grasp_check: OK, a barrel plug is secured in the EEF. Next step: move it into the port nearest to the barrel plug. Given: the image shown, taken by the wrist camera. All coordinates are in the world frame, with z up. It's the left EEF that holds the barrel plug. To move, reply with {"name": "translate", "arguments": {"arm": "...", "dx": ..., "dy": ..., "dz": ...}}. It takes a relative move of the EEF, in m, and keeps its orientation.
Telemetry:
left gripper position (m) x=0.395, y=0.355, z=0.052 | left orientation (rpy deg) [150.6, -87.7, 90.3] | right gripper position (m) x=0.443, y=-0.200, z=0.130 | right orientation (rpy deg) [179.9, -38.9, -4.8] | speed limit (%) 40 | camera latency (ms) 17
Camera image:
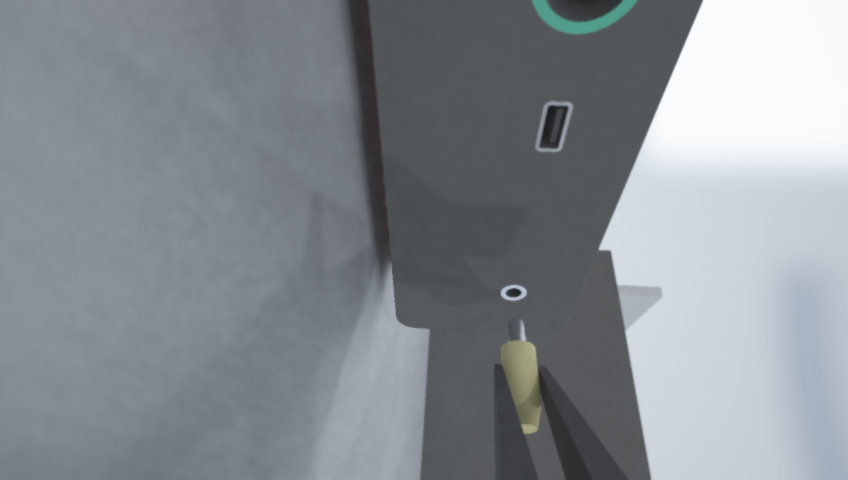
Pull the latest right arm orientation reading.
[179.9, -38.9, -4.8]

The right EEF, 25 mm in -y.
{"name": "translate", "arguments": {"arm": "right", "dx": 0.000, "dy": -0.025, "dz": 0.000}}
